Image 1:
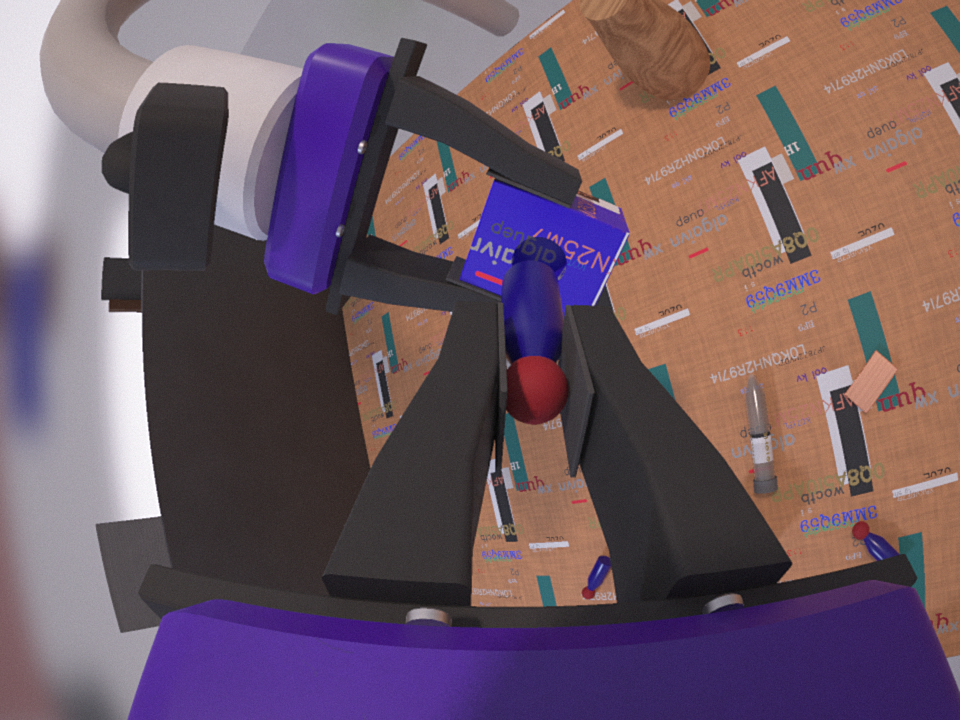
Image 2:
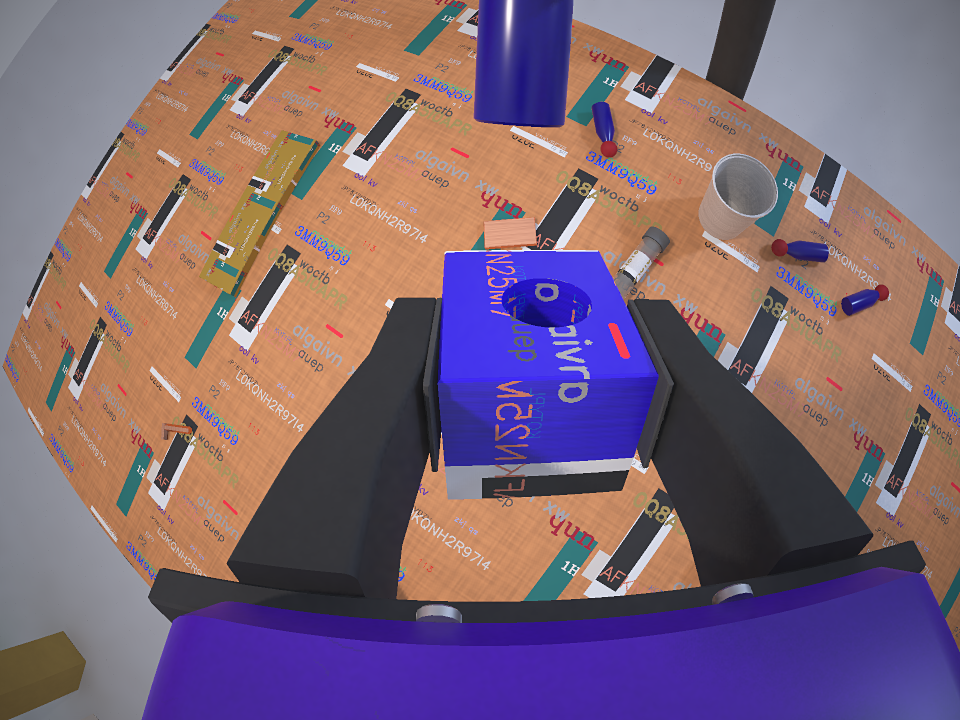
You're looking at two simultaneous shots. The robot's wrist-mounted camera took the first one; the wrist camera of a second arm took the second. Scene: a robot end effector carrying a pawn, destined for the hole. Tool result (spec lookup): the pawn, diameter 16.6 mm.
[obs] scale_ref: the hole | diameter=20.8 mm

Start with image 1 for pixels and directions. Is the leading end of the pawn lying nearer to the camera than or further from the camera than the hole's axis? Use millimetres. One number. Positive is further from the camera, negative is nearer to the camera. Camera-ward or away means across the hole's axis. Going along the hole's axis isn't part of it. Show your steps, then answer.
Image 1: leading end at (530, 285), hole at (539, 263)
Image 2: leading end at (518, 122), hole at (546, 301)
Let g be the gap along the axis, d the offset away from image 1's camera, and s the offset to the right in image 1
s ≈ -1.4 mm
In image 1 it looks 6.8 mm out along the axis: 0.36 g + 0.93 d + 0.01 s = 6.8
In image 2 it looks 32.3 mm out along the axis: 0.85 g + 0.19 d + 0.5 s = 32.3
Solving: g = 40.7 mm, d = -8.4 mm
=> -8.4
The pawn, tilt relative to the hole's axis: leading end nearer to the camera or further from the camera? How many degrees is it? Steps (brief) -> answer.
If it were straight, the pawn would be seen about 24° from end-on
It's seen about 29° from end-on
Its tail end leans 29 - 24 = 5° further from the camera, so its leading end points nearer to the camera
=> Nearer, 5°
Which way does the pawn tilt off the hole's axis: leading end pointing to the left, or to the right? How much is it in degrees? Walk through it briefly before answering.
Leading end at (530, 285)
50 mm back along its center line: (534, 400)
If it were straight, that would be at (508, 382)
The difference has a component of 29.8 px to the right
At about 4.83 px/mm, that's 29.8 / 4.83 = 6.2 mm
Its tail end leans asin(6.2 / 50) = 7° that way, so its leading end points to the left
=> Left, 7°
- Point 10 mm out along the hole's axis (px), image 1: (537, 273)
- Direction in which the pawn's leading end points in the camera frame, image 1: [0.06, -0.60, 0.80]
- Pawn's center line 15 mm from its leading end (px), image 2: (523, 43)
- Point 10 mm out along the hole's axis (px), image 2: (550, 262)
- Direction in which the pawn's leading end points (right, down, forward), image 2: [-0.05, 0.86, 0.52]
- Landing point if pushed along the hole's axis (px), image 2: (512, 308)
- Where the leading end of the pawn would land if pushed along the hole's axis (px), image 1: (539, 241)
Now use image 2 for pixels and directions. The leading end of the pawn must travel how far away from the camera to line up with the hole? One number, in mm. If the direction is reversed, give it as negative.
4.0
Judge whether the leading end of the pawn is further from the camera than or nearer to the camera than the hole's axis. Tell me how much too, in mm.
Nearer, 4.0 mm
